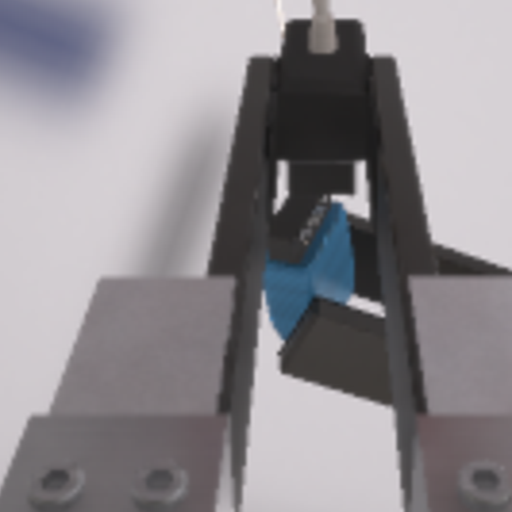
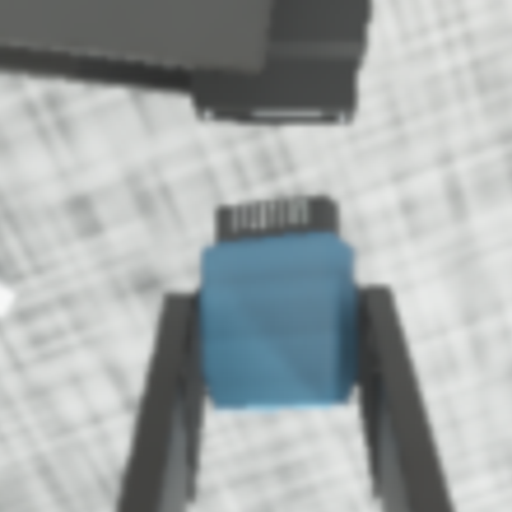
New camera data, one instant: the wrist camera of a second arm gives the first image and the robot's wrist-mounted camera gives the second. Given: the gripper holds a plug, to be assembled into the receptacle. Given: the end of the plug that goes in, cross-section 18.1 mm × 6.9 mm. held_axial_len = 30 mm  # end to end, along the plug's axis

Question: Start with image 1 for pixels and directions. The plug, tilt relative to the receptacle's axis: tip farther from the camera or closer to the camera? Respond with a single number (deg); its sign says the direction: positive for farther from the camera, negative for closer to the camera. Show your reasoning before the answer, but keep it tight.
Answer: Tip at (296, 207)
20 mm back along its center line: (311, 280)
If it were straight, that would be at (298, 283)
The difference has a component of 2.0 px farther from the camera
At about 3.37 px/mm, that's 2.0 / 3.37 = 0.6 mm
Its tail end leans asin(0.6 / 20) = 2° that way, so its tip points closer to the camera
=> -2
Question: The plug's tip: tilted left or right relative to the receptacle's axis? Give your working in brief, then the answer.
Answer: Tip at (296, 207)
20 mm back along its center line: (311, 280)
If it were straight, that would be at (298, 283)
The difference has a component of 13.2 px right
At about 4.84 px/mm, that's 13.2 / 4.84 = 2.7 mm
Its tail end leans asin(2.7 / 20) = 8° that way, so its tip points left
=> left
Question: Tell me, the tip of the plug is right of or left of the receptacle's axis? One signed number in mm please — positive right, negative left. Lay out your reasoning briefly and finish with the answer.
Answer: Tip at (296, 207), receptacle at (323, 159)
Gap along the axis ≈ 11.9 mm
Pushed straight in, it lands at (295, 158)
Its miss has a component of 27.8 px left
Scale that way ≈ 5.33 px/mm
Offset = 27.8 / 5.33 = 5.2 mm
=> -5.2
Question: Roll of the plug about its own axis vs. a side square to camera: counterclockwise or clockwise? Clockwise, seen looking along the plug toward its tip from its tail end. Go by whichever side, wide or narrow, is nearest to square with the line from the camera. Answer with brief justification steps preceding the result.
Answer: Across its tip, its midline runs from (280, 205) to (312, 210)
Square to the camera, that would run from (279, 211) to (313, 204)
So it's rolled about 31° counterclockwise
=> counterclockwise
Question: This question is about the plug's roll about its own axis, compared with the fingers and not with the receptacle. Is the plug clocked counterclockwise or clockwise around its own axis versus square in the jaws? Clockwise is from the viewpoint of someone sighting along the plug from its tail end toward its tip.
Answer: counterclockwise
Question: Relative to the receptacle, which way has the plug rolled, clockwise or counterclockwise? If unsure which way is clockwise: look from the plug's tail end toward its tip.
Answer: counterclockwise
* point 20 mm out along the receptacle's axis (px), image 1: (323, 240)
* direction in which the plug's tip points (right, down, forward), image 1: [-0.14, -0.83, -0.54]
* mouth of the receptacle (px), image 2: (275, 117)
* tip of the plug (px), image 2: (276, 204)
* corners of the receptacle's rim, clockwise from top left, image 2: (207, 112), (342, 113), (339, 123), (211, 122)
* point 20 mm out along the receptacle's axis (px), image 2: (274, 257)
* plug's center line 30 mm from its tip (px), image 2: (281, 407)
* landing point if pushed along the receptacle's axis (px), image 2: (276, 124)
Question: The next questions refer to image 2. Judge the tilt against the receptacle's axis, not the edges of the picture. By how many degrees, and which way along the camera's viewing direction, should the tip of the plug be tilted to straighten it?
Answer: 8° toward the camera
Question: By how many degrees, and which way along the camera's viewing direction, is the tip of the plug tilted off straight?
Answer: 8° away from the camera
